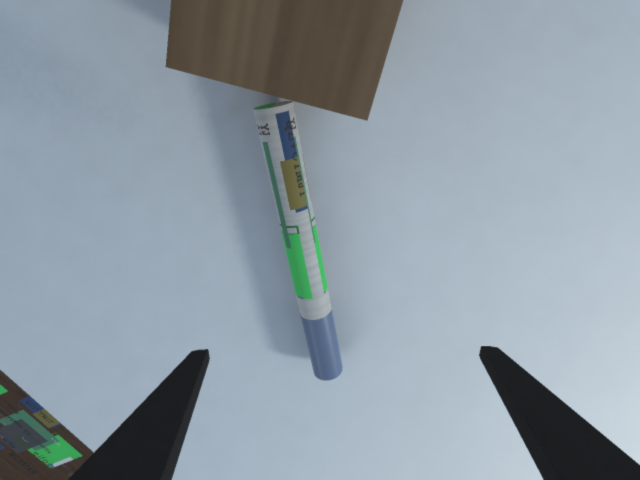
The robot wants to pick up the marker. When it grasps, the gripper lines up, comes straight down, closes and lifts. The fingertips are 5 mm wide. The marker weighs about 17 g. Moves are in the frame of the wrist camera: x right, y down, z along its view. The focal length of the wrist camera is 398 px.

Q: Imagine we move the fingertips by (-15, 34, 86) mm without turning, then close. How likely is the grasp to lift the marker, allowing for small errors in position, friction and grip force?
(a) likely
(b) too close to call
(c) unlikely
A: b
